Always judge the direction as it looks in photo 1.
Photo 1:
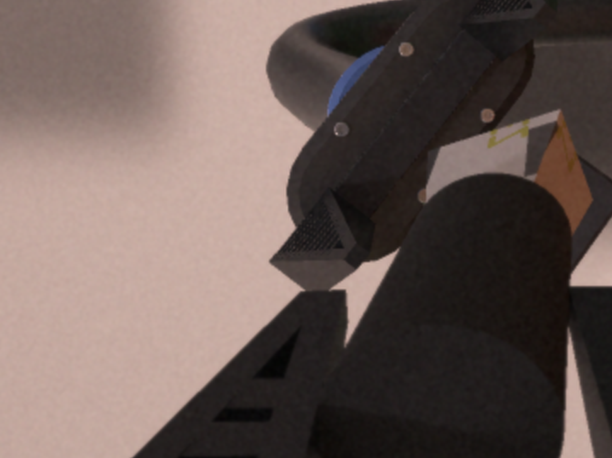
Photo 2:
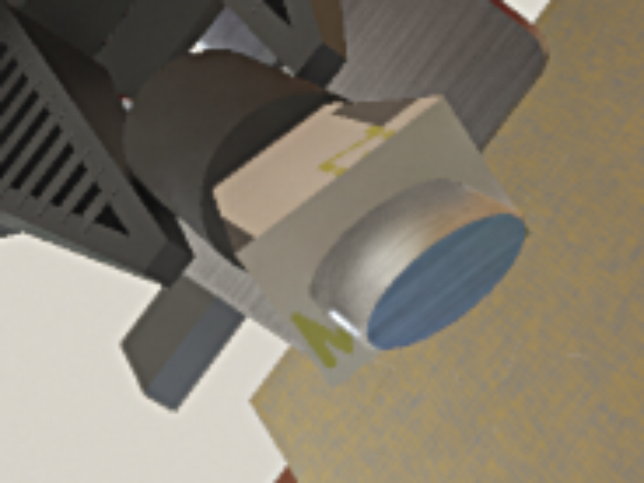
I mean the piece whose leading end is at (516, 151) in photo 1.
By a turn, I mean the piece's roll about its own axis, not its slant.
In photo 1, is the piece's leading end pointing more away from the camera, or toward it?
away

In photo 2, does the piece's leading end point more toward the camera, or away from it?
toward

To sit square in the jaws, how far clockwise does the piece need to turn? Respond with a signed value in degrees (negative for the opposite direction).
19.2
